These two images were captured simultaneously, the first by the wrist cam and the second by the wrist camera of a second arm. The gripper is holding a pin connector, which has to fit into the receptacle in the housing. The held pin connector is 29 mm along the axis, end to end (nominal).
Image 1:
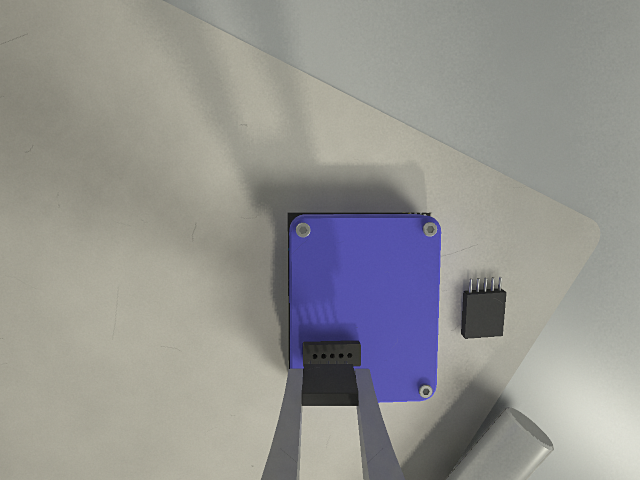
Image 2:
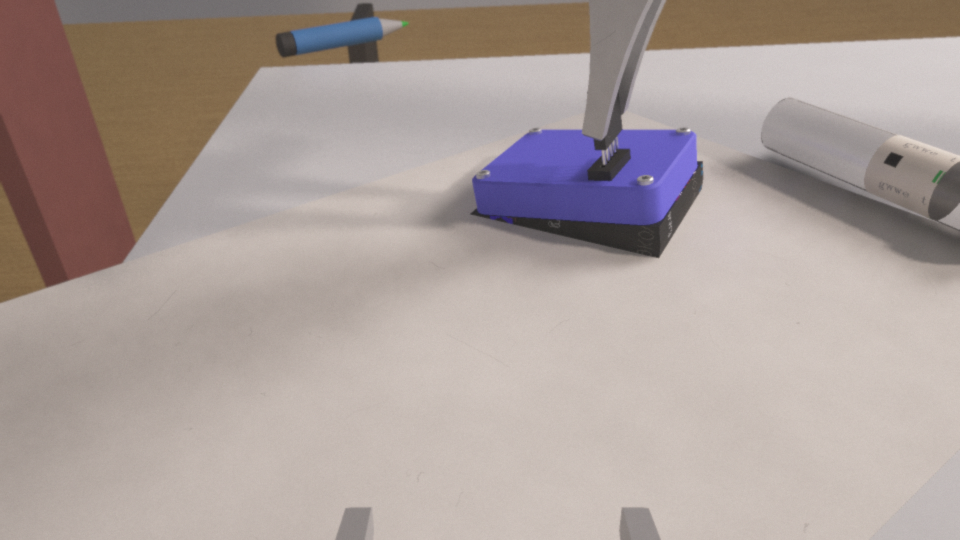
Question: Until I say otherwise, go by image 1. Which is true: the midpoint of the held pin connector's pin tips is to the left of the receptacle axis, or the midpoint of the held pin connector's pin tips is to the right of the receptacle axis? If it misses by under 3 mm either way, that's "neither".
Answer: neither
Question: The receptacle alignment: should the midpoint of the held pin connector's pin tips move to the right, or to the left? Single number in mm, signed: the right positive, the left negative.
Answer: 2.2
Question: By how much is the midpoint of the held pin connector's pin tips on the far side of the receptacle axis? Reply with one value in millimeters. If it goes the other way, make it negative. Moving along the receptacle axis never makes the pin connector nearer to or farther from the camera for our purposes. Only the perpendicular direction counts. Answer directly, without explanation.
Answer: 1.2
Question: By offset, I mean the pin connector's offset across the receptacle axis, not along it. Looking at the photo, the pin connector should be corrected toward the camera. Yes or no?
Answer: Yes
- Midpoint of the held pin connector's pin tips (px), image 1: (328, 362)
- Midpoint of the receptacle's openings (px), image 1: (332, 355)
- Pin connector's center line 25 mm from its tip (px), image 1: (329, 393)
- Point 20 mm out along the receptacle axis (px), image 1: (338, 378)
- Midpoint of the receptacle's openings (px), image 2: (609, 159)
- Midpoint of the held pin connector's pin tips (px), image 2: (611, 155)
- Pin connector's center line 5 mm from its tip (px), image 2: (609, 143)
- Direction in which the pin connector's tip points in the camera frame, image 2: [0.21, 0.83, 0.52]
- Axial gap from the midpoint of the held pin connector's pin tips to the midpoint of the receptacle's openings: 2.3 mm
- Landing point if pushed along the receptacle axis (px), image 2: (611, 161)
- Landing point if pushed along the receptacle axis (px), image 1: (327, 360)
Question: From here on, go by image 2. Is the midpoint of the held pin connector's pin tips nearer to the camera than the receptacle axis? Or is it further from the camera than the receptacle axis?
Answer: Nearer
